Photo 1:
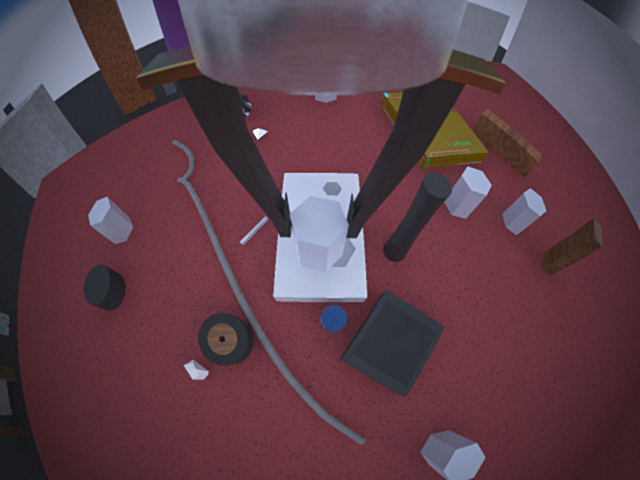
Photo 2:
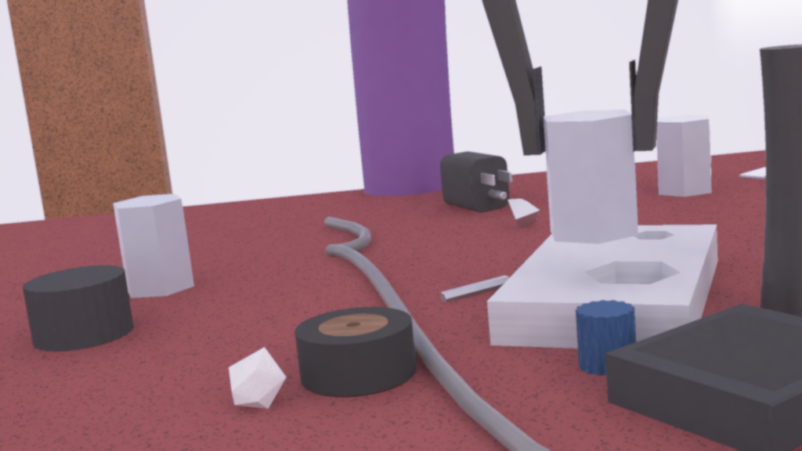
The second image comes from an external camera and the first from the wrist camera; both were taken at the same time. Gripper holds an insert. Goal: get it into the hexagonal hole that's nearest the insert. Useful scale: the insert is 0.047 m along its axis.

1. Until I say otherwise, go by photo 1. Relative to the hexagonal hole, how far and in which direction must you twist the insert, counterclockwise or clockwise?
Twist it 12° counterclockwise.
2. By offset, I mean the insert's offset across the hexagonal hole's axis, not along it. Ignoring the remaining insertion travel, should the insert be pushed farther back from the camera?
Yes.
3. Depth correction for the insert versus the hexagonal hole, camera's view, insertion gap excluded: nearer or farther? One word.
farther
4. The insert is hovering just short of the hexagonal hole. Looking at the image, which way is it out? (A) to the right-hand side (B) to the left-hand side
B
